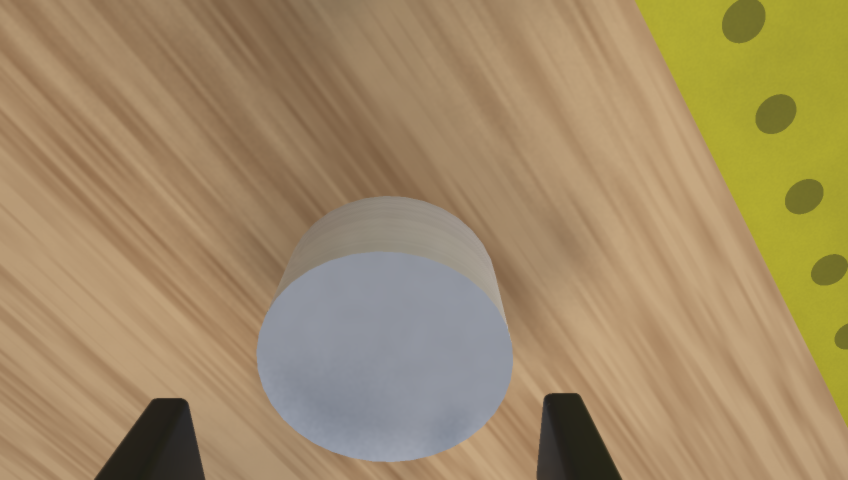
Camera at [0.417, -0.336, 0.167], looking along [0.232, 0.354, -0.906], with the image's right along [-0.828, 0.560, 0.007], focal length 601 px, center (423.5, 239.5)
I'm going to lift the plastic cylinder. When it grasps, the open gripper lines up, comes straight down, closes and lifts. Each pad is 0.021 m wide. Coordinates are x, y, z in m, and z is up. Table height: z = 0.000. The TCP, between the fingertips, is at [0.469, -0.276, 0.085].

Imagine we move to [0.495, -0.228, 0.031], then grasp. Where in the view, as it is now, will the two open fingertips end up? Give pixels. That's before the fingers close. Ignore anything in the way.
[305, 450] and [509, 448]

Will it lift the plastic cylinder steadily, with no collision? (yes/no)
no

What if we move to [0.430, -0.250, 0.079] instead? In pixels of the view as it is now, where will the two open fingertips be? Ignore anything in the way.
[457, 417] and [781, 413]

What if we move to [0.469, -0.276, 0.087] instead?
[194, 450] and [541, 445]

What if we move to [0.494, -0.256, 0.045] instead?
[233, 422] and [466, 419]

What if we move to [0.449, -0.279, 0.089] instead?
[265, 397] and [637, 393]

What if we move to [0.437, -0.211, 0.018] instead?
[496, 371] and [696, 369]
